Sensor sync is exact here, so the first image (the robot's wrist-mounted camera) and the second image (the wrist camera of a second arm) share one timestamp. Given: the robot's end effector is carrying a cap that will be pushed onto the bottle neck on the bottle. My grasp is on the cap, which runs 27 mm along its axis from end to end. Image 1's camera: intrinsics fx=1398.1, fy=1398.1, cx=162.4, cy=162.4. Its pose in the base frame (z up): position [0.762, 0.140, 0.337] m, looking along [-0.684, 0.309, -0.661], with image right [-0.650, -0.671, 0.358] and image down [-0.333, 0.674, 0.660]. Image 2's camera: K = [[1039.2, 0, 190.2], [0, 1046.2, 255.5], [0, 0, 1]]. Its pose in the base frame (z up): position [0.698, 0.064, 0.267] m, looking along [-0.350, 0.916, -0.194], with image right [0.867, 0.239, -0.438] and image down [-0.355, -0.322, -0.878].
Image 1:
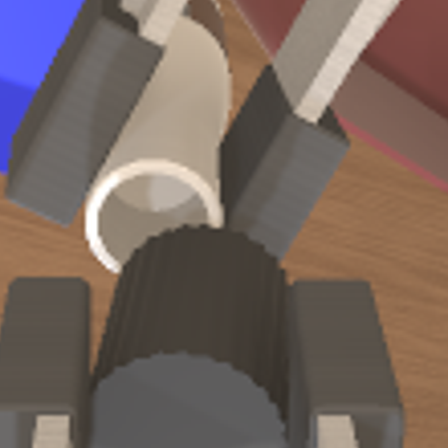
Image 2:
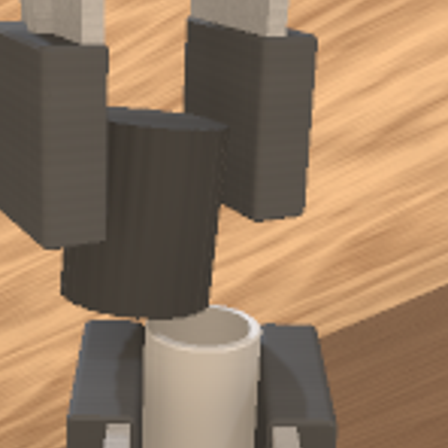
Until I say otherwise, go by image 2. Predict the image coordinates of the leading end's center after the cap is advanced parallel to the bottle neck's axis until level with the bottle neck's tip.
x=134, y=307

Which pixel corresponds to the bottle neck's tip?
x=203, y=325

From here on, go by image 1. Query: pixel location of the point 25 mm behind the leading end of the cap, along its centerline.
x=184, y=428

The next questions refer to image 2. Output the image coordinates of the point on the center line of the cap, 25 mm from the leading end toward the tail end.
x=151, y=128

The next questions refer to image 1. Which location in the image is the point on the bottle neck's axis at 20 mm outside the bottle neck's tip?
x=151, y=307

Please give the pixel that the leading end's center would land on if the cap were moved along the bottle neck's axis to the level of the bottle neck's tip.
x=204, y=294

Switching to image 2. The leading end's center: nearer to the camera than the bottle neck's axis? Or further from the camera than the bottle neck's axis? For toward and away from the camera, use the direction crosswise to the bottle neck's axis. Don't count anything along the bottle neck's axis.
Further

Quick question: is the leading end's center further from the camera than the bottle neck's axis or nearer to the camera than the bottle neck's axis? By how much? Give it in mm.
Further, 5.7 mm

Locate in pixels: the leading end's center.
x=134, y=296

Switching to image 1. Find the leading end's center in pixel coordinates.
x=204, y=301

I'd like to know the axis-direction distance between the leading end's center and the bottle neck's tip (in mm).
1.8 mm

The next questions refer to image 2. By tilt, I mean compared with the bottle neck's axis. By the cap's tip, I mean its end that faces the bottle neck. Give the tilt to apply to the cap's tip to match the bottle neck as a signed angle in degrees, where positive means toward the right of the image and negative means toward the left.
+4°

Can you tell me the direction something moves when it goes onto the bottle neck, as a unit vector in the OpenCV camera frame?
[-0.04, 0.94, 0.34]

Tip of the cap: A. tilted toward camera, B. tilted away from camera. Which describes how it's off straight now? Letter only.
A

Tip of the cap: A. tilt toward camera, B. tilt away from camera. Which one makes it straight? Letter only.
B

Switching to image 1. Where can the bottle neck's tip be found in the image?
x=153, y=224

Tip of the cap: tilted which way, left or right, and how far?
7° to the right

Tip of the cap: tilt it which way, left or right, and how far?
7° to the left
